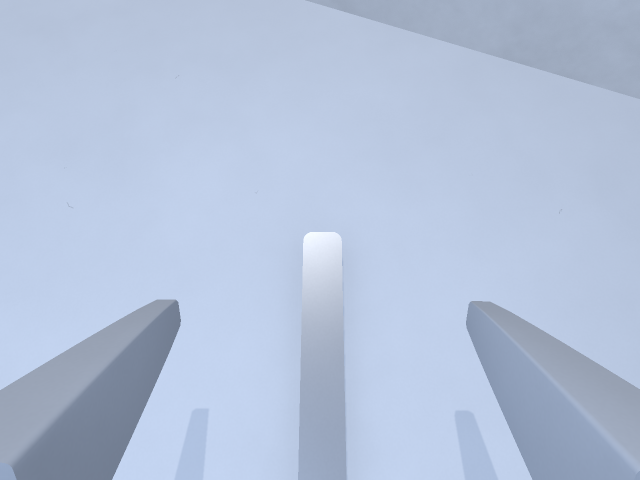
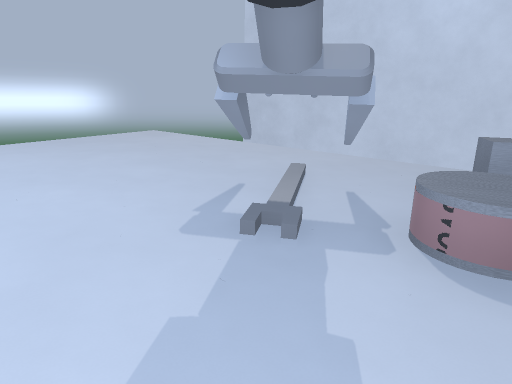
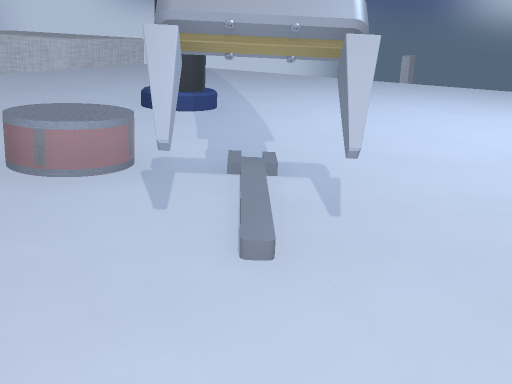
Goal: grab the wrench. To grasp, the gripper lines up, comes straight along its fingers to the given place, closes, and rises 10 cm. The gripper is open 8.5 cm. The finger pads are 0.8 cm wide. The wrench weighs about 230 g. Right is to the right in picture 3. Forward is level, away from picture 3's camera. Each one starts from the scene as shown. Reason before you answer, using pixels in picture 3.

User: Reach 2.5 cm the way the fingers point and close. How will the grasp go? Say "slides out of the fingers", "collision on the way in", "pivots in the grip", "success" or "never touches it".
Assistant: Open fingertips: (164, 193) and (350, 200)
Their height above the table: 2.2 cm
Way in: clear.
Between the pads: nothing. They close 1.4 cm short of it.
Answer: never touches it

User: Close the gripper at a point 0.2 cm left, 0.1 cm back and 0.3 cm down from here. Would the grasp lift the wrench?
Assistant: Open fingertips: (164, 152) and (343, 160)
Their height above the table: 3.7 cm
Way in: clear.
Between the pads: nothing. They close 3.5 cm to the side of it.
Answer: No

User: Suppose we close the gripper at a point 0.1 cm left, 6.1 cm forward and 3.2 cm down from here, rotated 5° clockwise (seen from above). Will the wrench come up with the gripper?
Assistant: Open fingertips: (182, 178) and (325, 188)
Their height above the table: 0.7 cm
Way in: clear.
The fingers overlap it by 0.7 cm from their tips.
Width at the pads: 1.6 cm
Once gripped, the pads press on it about 5° from head-on.
Weight: about 230 g
Center of mass: (253, 187)
The pads can hold that.
Answer: Yes.

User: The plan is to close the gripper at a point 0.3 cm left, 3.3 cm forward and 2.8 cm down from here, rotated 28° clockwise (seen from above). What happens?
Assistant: Open fingertips: (185, 177) and (324, 202)
Their height above the table: 1.1 cm
Way in: clear.
The fingers overlap it by 0.1 cm from their tips.
They meet a corner or a slope.
That's too steep for friction to hold.
Answer: It slips out as the fingers close.

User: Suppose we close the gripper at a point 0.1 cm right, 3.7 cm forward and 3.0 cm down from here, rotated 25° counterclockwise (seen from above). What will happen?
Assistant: Open fingertips: (183, 196) and (322, 184)
Their height above the table: 1.0 cm
Way in: clear.
The fingers overlap it by 0.3 cm from their tips.
They meet a corner or a slope.
That's too steep for friction to hold.
Answer: It slips out of the fingers as they lift.
